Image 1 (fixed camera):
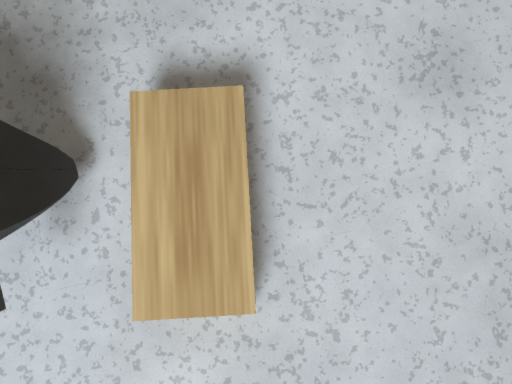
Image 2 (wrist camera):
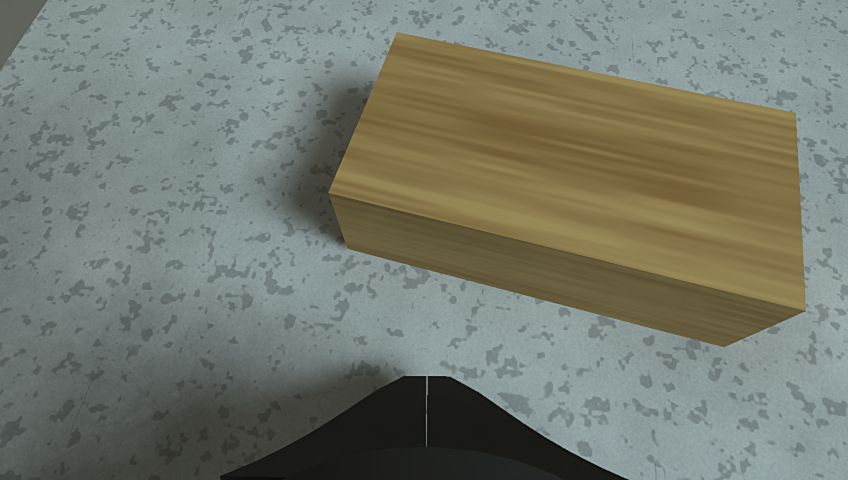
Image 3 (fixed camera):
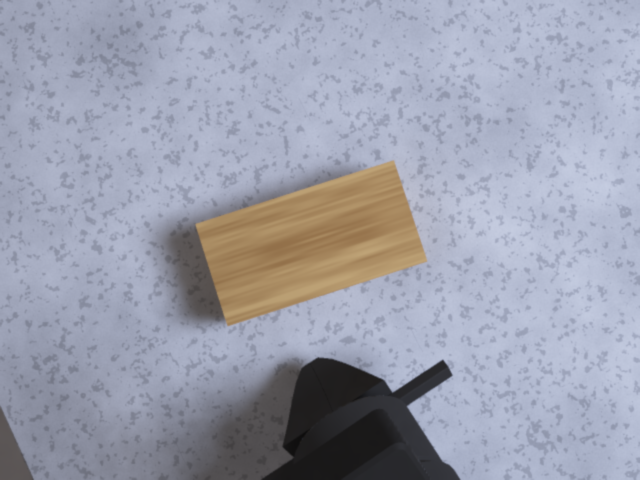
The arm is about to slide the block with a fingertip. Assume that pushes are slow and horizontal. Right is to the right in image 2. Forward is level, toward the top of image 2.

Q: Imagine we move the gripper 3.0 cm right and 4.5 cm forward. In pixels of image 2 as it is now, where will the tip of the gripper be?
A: (530, 222)

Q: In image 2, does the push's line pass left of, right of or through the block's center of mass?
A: Through it

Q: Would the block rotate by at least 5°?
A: No

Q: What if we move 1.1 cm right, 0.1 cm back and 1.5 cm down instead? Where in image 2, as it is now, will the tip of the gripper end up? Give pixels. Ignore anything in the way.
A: (467, 399)

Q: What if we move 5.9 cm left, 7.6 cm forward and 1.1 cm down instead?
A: (251, 157)

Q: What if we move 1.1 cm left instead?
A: (381, 385)

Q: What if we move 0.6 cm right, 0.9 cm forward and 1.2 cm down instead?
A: (450, 357)
